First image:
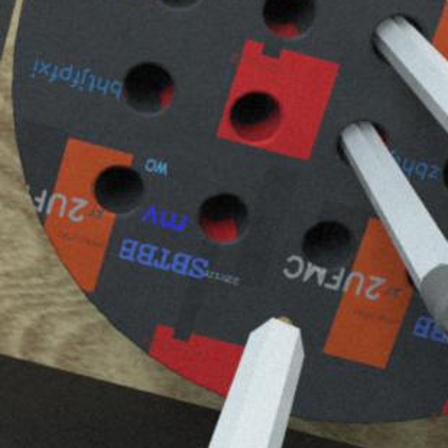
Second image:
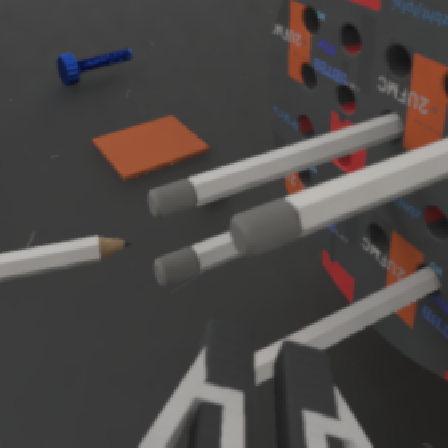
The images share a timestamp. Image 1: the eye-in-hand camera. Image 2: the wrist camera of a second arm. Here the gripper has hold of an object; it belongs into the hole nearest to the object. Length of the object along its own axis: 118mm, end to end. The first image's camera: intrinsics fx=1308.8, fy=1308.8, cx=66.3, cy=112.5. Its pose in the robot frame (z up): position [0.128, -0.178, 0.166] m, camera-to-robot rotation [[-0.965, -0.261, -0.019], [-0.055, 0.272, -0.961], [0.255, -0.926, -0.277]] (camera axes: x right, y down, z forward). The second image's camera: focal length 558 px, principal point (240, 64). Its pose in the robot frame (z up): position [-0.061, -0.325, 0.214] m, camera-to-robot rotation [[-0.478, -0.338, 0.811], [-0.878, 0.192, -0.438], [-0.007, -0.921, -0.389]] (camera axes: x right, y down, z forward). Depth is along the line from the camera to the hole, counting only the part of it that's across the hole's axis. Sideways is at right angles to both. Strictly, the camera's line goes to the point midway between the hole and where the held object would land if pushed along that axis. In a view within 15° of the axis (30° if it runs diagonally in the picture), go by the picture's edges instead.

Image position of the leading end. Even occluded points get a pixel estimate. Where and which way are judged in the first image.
(285, 318)

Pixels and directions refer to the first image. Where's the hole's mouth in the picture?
(256, 118)

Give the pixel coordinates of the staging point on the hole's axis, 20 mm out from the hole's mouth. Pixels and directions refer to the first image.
(265, 146)

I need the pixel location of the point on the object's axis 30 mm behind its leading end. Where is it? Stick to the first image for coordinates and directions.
(259, 401)

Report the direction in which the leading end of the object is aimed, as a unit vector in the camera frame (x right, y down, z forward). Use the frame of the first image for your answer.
[0.27, -0.21, 0.94]

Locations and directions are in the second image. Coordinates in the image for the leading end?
(132, 242)

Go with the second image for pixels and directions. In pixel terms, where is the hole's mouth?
(341, 154)

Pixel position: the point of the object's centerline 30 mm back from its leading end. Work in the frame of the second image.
(35, 260)

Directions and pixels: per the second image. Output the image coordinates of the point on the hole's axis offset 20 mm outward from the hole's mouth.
(298, 169)

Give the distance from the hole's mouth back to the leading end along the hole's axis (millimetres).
84.9 mm

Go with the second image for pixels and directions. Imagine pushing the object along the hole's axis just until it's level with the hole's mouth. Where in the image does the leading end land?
(337, 169)

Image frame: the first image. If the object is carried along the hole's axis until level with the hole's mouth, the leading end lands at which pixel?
(237, 149)

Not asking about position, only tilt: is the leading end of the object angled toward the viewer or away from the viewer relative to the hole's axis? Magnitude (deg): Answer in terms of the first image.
away, 7°

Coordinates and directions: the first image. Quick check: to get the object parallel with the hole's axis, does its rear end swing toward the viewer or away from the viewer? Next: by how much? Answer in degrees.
away, 7°

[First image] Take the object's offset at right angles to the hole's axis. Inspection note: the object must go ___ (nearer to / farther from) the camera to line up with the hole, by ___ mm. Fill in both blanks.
Nearer to, 5.6 mm

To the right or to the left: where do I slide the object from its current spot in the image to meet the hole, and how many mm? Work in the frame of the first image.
To the right, 5.7 mm

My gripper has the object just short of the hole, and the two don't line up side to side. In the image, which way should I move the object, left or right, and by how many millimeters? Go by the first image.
Right, 5.7 mm

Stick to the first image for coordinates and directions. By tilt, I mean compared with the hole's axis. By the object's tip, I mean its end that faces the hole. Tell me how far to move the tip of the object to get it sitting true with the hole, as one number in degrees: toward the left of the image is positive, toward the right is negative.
11°

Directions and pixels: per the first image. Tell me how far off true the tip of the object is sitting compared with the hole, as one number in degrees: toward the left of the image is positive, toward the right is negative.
-11°

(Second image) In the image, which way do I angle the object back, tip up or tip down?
Tip up

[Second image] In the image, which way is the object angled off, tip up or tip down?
Tip down

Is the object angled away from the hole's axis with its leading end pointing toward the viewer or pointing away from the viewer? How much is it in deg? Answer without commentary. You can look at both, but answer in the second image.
toward, 11°

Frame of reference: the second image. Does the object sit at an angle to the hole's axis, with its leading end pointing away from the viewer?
no
